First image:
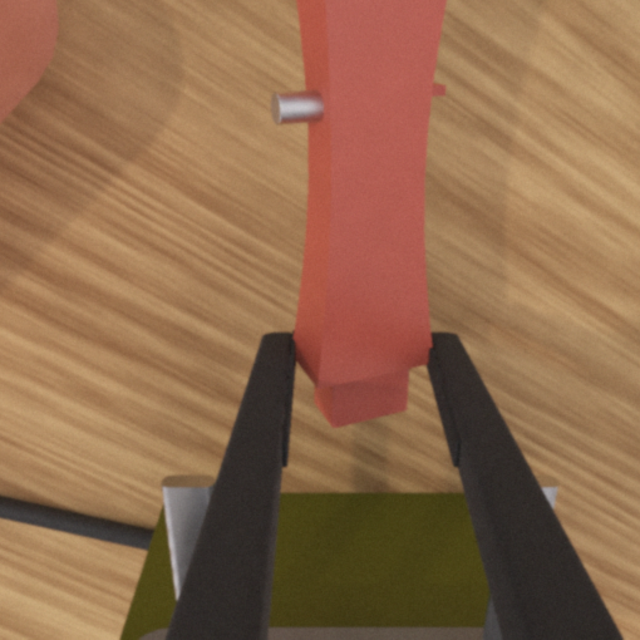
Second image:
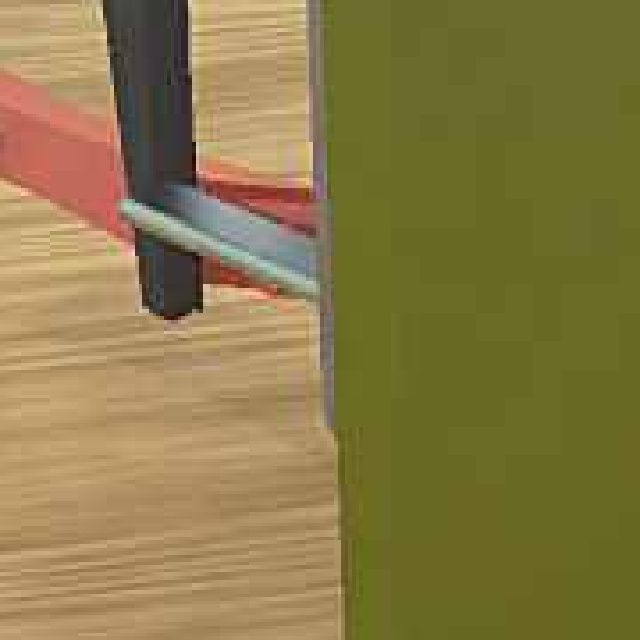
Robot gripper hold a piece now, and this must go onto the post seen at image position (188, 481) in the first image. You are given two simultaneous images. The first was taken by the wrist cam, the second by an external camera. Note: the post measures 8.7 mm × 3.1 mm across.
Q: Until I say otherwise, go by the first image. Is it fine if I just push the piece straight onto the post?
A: No. Turn the piece 22.7 degrees clockwise, as seen from its rear end. Move the piece 30.2 mm to the left and 16.2 mm nearer to the camera. Then push it straight on.
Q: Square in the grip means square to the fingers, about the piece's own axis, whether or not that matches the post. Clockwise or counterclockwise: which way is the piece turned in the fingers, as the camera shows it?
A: counterclockwise
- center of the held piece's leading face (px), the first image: (360, 406)
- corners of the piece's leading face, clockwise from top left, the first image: (313, 402), (384, 385), (408, 411), (333, 429)
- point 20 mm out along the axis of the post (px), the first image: (176, 374)
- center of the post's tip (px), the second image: (148, 201)
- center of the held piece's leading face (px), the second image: (323, 262)
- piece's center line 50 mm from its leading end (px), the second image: (58, 151)
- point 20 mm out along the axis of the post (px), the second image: (35, 153)
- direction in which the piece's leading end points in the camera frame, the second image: [0.63, 0.23, -0.74]
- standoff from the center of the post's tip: 2.0 mm
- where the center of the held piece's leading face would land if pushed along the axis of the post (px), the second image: (335, 267)
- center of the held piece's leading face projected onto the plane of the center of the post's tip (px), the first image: (360, 415)
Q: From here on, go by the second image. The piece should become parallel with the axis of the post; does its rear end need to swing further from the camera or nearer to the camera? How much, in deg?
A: 0.0 degrees
